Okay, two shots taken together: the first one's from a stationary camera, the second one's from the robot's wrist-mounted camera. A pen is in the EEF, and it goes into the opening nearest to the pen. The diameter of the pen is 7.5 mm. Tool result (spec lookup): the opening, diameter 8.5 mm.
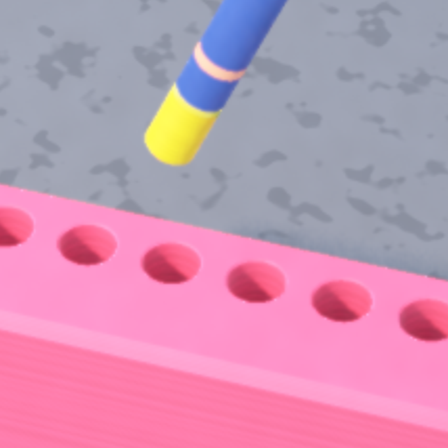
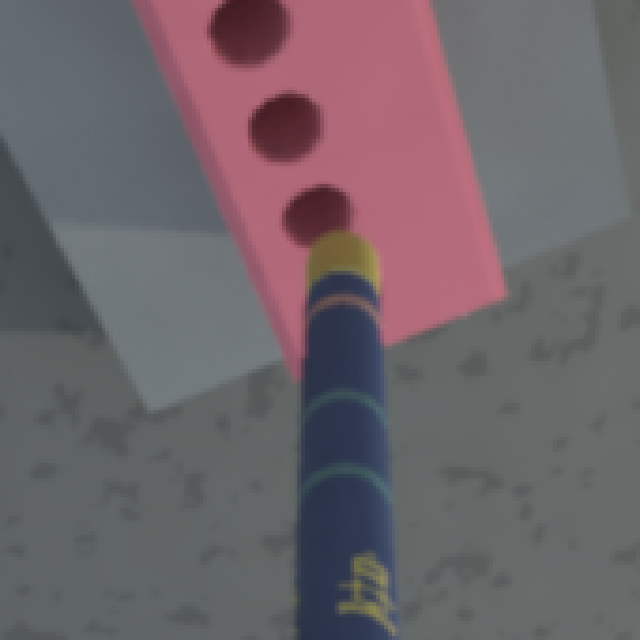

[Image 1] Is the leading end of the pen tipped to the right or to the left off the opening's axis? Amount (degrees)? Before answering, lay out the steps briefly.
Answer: Leading end at [166, 150]
20 mm back along its center line: [224, 52]
If it were straight, that would be at [166, 44]
The difference has a component of 58.0 px to the right
At about 7.27 px/mm, that's 58.0 / 7.27 = 8.0 mm
Its back end leans asin(8.0 / 20) = 24° that way, so its leading end points to the left
Answer: 24° left
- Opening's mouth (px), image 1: [171, 262]
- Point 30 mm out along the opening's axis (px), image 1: [172, 108]
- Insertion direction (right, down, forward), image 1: [0.07, 0.74, 0.67]
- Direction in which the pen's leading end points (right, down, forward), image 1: [-0.33, 0.68, 0.65]
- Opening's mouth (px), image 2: [285, 129]
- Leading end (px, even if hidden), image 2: [342, 264]
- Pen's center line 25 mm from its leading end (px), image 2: [343, 362]
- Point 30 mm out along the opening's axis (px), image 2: [353, 311]
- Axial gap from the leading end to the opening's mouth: 22.4 mm
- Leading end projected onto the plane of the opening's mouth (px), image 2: [292, 131]
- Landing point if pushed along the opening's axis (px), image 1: [166, 264]
